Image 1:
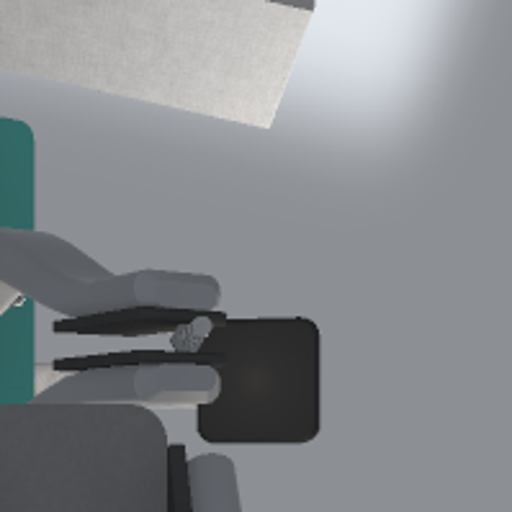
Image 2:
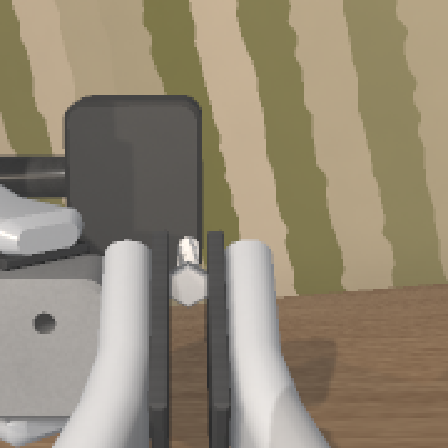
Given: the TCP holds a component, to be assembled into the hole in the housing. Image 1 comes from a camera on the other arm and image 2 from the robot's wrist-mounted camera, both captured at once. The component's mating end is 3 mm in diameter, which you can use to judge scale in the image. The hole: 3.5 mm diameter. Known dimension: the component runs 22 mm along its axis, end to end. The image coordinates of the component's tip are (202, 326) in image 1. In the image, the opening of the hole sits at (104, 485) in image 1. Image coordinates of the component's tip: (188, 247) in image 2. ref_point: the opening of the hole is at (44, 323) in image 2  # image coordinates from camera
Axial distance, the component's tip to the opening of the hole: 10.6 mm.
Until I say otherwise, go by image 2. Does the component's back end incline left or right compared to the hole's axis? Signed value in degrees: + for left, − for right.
1
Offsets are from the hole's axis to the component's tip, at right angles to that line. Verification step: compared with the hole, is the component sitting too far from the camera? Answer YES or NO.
NO
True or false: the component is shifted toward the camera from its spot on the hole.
True
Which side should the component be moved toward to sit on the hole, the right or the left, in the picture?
left
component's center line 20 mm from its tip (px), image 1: (186, 339)
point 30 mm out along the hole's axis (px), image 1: (97, 476)
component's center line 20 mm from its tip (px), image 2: (188, 283)
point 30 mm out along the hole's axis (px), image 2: (14, 393)
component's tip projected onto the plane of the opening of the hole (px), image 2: (188, 231)
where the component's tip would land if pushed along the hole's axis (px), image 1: (212, 318)
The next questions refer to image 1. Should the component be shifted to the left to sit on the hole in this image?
Yes
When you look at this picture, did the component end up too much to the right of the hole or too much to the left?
right
